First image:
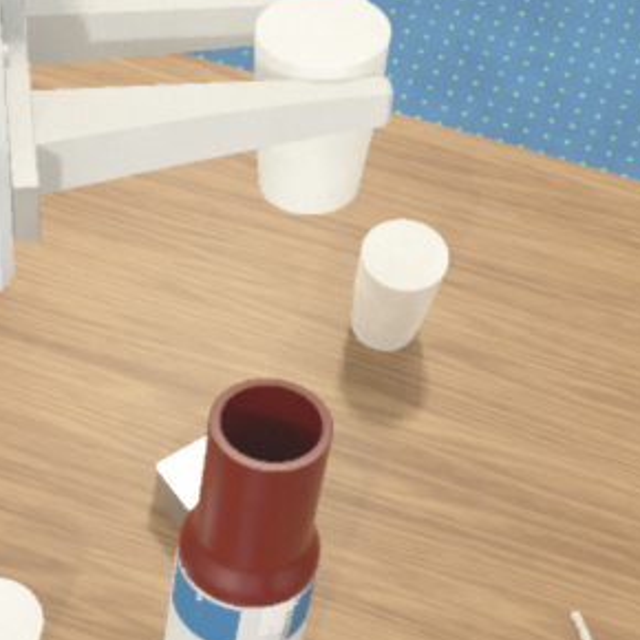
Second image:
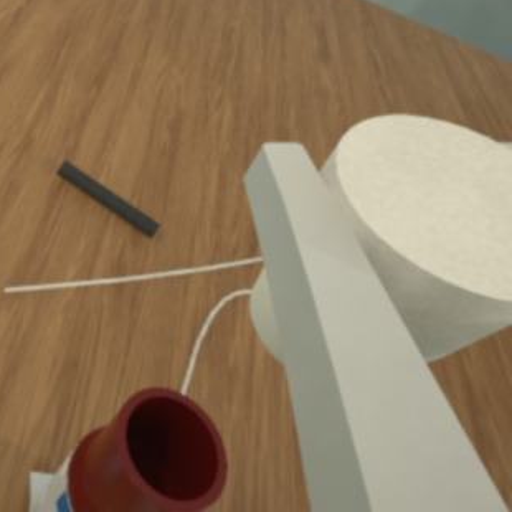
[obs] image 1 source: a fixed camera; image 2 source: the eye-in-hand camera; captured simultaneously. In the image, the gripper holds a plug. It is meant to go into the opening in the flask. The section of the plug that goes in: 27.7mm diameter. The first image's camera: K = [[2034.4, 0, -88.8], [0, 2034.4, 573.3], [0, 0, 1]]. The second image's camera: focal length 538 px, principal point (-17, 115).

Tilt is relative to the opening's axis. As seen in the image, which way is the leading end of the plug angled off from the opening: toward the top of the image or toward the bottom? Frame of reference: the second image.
top
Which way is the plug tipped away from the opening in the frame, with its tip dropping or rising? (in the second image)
rising
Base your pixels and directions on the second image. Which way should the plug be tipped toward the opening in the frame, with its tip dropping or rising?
dropping
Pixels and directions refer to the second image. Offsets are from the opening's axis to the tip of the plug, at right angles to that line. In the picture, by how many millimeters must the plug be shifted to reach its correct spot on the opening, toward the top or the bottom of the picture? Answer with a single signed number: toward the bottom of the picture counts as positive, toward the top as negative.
-0.9 mm
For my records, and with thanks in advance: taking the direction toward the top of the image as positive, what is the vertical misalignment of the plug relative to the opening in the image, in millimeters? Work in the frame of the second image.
-0.9 mm
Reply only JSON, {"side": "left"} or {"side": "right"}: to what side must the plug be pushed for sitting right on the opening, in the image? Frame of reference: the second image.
{"side": "right"}
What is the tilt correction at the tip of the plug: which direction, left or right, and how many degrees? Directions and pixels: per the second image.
Left, 5.1°
